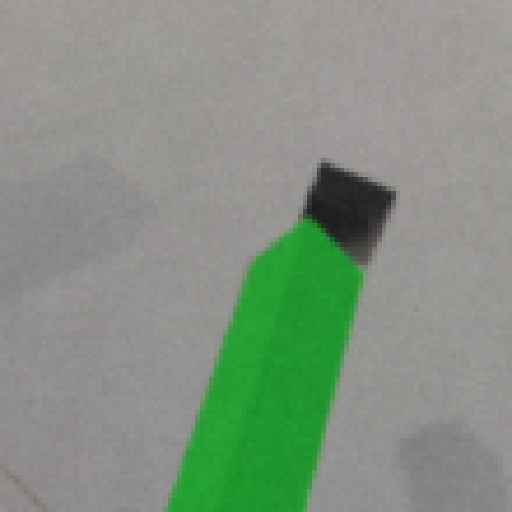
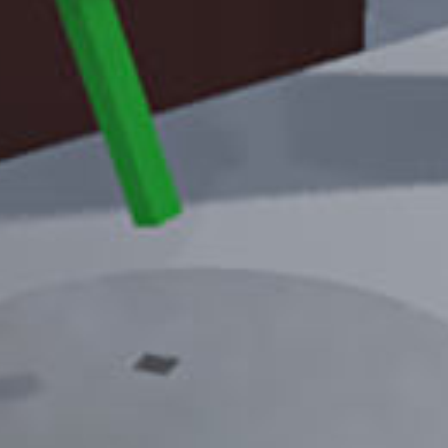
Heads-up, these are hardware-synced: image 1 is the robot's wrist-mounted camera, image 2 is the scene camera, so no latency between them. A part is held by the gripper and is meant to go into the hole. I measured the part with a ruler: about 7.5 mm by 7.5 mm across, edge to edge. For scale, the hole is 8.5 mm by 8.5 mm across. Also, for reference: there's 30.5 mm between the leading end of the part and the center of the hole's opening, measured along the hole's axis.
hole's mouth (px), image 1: (344, 215)
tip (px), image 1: (307, 267)
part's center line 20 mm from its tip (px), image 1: (270, 391)
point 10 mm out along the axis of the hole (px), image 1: (343, 231)
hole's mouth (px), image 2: (154, 363)
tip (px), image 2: (159, 220)
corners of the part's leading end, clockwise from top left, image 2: (135, 228), (161, 213), (183, 212), (157, 227)
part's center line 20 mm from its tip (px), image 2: (128, 130)
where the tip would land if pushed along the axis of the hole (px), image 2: (156, 357)
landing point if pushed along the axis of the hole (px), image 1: (316, 211)
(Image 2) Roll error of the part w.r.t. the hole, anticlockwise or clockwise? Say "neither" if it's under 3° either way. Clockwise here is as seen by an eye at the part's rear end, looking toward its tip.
clockwise
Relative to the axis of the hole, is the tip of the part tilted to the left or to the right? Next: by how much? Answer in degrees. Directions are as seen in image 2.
19.7° right
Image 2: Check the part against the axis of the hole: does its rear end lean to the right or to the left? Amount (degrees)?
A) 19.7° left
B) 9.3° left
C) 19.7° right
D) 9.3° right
A
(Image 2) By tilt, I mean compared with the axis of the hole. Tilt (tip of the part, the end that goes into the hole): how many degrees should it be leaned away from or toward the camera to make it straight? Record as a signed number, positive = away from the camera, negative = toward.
7.8°
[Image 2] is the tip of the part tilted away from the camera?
no
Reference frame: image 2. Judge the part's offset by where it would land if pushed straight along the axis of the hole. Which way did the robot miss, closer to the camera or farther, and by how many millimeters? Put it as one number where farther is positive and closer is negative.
+2.9 mm
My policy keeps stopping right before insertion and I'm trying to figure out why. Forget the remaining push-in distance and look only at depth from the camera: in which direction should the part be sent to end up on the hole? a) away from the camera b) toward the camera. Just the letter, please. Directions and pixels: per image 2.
b
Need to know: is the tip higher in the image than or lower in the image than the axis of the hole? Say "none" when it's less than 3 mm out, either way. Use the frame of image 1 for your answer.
none
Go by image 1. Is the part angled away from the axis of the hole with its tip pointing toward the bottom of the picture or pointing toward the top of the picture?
up
